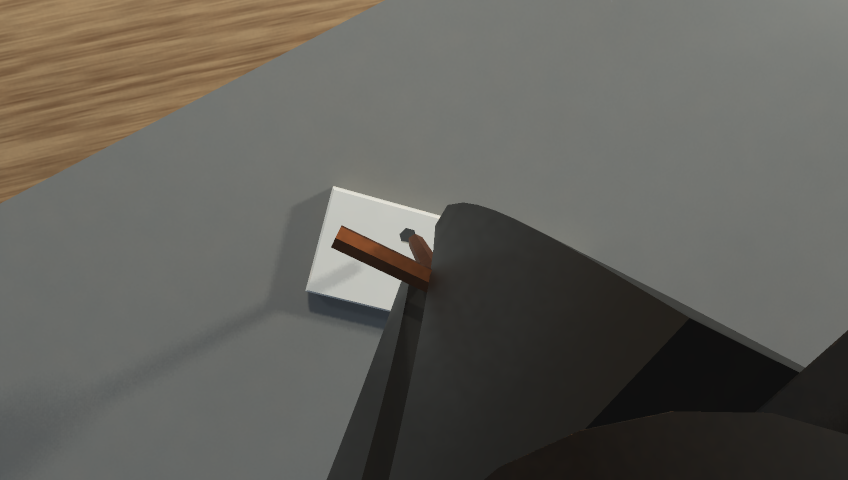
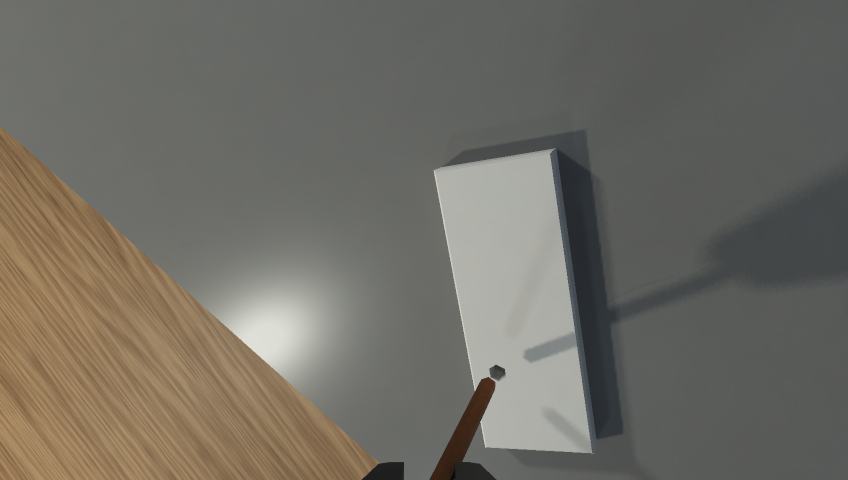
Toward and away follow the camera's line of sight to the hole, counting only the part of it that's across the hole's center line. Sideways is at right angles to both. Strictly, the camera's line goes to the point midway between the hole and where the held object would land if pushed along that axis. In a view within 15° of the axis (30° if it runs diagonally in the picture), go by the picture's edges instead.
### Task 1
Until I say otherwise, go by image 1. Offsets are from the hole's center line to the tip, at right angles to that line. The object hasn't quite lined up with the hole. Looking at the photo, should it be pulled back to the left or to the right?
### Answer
It should be pulled back to the left.
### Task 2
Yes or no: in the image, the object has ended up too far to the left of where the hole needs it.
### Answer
No
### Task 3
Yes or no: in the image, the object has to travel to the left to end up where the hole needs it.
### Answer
Yes
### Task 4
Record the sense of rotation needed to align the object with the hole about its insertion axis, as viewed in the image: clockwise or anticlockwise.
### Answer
anticlockwise
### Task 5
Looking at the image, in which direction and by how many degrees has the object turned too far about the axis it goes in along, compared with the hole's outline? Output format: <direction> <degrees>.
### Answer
clockwise 11
